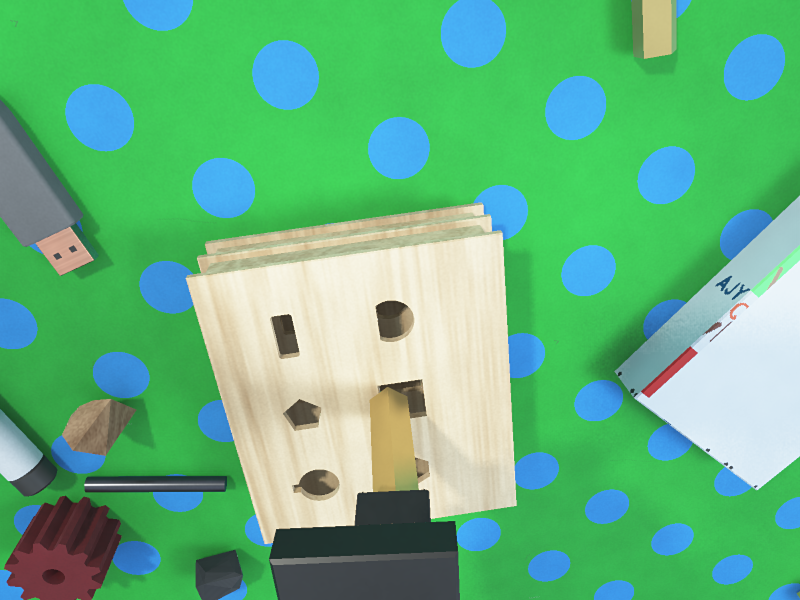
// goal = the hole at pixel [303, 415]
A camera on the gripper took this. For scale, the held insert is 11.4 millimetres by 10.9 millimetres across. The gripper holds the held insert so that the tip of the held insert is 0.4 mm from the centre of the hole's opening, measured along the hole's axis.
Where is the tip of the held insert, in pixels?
(388, 403)
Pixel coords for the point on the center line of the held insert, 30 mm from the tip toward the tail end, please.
(394, 471)
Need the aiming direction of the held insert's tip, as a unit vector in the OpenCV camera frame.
[-0.06, -0.46, 0.88]
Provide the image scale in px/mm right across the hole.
3.3
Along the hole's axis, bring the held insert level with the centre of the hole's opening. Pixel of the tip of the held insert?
(388, 402)
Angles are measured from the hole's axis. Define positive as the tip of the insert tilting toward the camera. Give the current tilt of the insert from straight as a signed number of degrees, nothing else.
2
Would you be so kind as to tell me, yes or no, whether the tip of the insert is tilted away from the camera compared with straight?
No
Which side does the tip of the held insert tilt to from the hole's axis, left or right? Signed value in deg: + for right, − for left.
1
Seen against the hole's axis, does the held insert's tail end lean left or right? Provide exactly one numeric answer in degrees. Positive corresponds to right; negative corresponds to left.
-1
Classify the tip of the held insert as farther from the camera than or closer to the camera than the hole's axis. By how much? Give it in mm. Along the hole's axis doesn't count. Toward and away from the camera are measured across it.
Closer, 4.2 mm
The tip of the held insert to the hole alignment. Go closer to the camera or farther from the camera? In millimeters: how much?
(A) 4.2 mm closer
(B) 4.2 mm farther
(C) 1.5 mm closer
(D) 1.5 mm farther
B
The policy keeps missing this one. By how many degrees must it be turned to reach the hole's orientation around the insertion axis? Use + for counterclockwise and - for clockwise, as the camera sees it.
3°
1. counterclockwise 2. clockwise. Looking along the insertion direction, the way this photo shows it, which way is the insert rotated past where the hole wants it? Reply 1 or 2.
2
